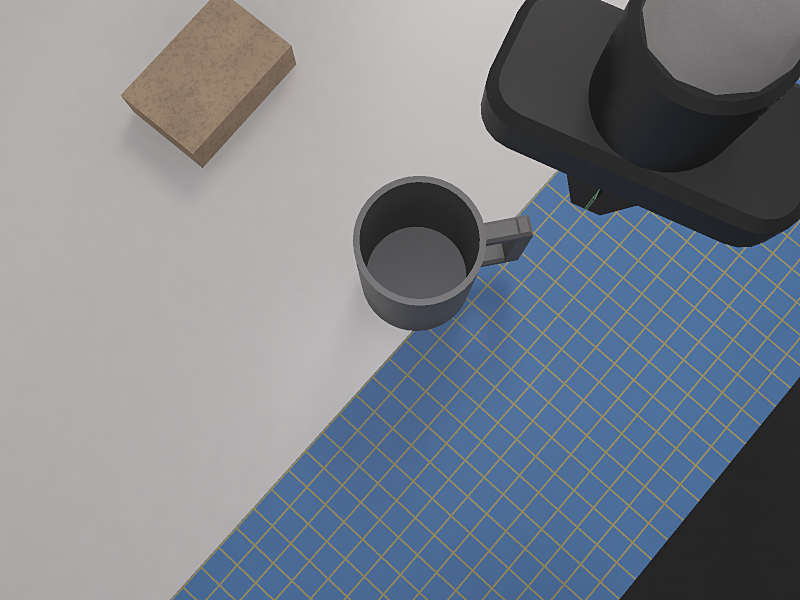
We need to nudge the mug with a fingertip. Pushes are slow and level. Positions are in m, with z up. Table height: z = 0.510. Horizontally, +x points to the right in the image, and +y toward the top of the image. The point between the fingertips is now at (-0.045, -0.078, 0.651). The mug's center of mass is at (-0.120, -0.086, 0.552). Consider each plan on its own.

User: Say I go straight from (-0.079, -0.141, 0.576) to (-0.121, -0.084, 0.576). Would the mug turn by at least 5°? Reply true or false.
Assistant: false

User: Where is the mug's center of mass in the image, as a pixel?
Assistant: (428, 260)

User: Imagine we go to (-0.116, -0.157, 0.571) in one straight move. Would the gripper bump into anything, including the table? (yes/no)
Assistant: no
